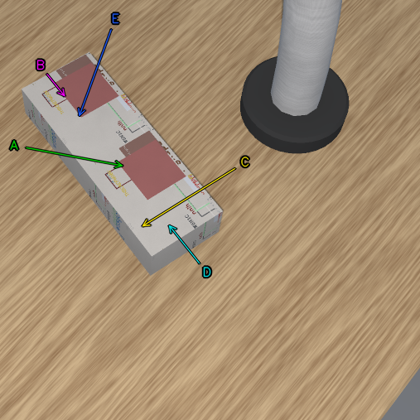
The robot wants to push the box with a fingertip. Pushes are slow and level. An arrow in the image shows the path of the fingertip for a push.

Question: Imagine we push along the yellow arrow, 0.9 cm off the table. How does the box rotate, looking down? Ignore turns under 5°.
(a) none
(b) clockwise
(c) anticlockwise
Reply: b
